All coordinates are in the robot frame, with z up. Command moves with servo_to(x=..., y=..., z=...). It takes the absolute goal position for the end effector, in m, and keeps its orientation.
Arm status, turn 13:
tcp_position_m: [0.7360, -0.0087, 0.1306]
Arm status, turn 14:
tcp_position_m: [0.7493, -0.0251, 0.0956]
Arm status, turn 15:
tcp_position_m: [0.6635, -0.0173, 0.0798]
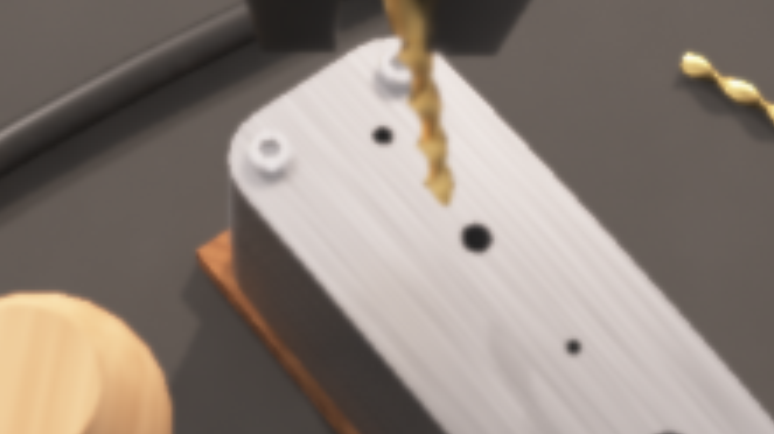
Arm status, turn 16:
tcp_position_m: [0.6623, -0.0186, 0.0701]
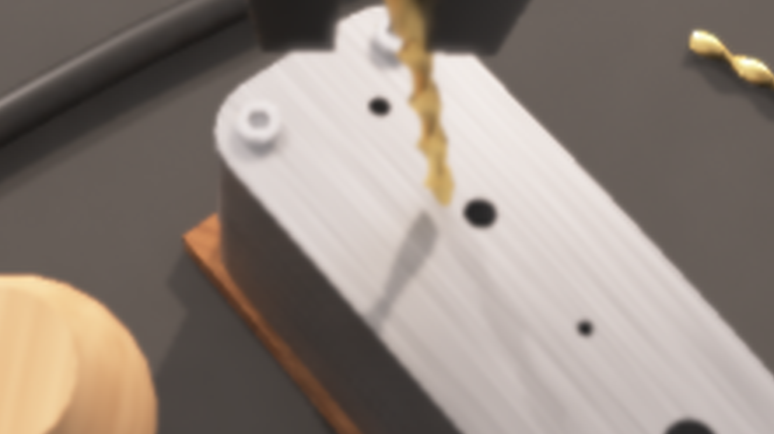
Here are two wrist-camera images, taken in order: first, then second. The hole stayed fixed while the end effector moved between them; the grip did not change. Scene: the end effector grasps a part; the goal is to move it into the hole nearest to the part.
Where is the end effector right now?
[0.6623, -0.0186, 0.0701]
